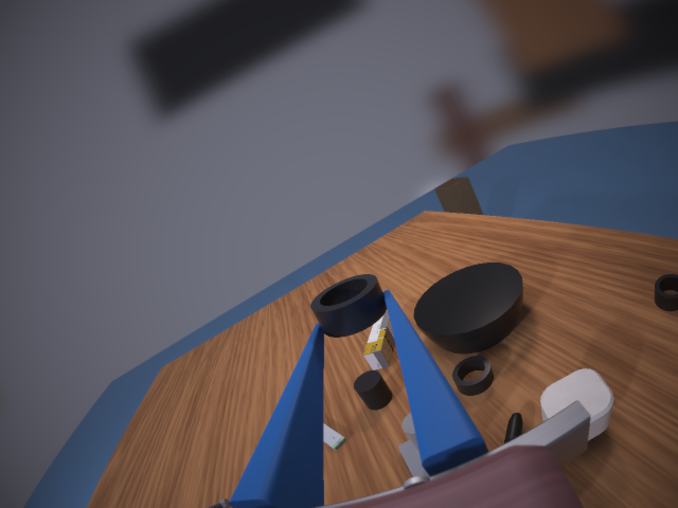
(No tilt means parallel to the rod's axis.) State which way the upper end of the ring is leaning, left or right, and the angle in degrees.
Right, 5 degrees
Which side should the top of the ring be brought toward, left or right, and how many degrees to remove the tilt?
Left, 5°
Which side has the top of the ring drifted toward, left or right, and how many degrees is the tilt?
Right, 5°
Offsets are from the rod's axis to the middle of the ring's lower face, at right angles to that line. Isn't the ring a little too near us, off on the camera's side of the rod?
No
